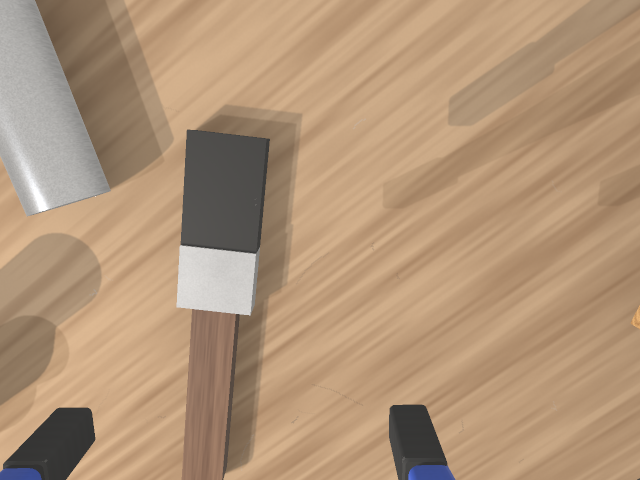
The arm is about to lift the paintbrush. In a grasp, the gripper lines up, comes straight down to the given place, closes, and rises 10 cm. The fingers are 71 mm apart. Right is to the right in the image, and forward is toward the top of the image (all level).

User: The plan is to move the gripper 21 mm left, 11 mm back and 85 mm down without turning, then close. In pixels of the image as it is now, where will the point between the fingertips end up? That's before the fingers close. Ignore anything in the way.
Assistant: (225, 325)

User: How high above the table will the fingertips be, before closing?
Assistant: 9 mm

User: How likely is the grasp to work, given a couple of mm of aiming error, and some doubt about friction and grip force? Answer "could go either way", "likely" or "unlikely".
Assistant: likely

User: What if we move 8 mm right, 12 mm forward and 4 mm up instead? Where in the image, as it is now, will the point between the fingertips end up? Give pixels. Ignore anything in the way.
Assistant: (272, 384)
